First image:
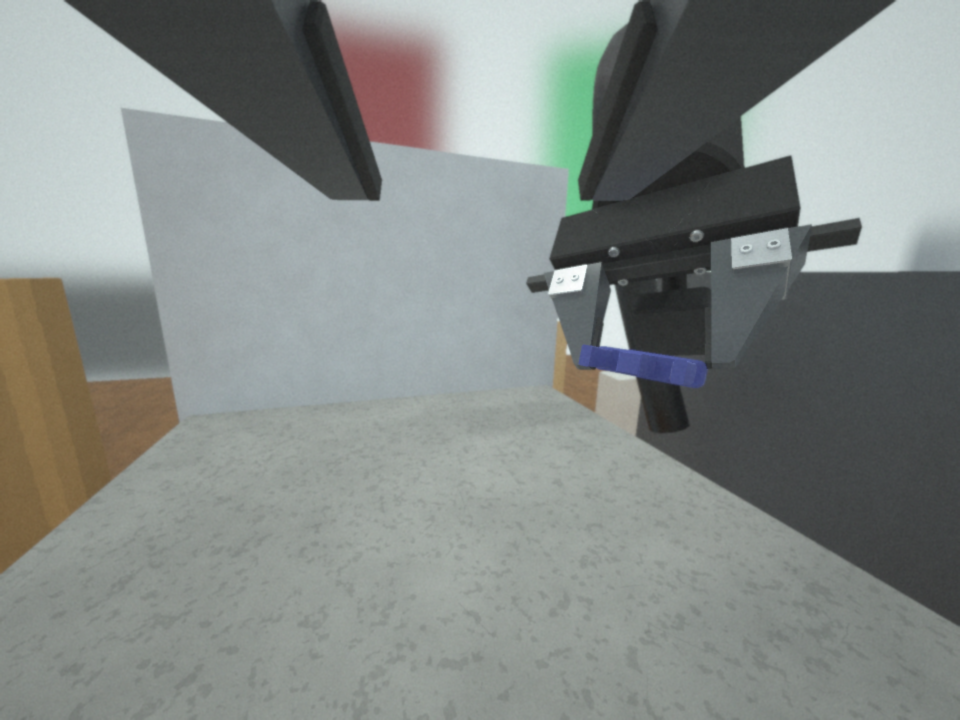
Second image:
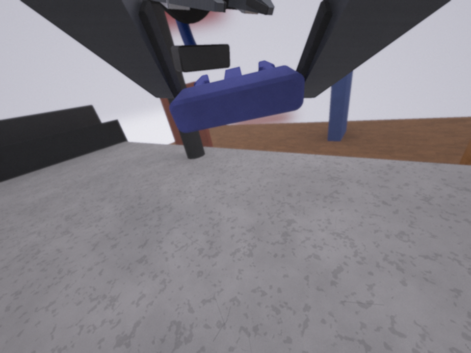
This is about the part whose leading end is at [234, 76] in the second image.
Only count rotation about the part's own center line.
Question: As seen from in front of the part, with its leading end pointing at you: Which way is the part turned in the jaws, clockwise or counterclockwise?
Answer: Clockwise
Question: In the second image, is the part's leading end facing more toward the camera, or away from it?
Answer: Away
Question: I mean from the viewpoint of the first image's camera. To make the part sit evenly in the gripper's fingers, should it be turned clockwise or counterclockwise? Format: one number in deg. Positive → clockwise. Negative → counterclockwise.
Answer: -12
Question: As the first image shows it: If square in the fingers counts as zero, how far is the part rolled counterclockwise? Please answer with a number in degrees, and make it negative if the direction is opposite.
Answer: -12
